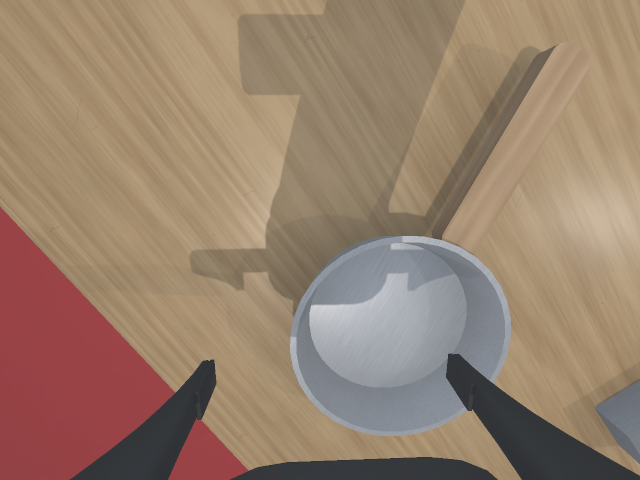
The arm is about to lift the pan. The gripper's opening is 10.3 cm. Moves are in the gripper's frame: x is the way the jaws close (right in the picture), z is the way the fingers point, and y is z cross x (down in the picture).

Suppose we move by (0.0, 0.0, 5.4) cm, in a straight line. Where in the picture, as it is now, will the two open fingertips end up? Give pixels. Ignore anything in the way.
(240, 314) and (409, 311)

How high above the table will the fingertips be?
1.8 cm

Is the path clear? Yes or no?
Yes

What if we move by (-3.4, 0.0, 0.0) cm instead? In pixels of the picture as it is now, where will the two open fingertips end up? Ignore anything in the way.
(136, 373) and (371, 367)

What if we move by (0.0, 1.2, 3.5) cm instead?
(235, 350) and (418, 345)

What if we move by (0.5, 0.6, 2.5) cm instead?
(239, 351) and (435, 346)

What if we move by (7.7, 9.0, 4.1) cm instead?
(366, 449) and (523, 443)

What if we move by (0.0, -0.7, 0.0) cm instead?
(214, 357) and (447, 351)

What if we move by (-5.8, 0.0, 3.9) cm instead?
(130, 328) and (316, 324)

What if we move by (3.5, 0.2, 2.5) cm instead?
(297, 343) and (490, 338)
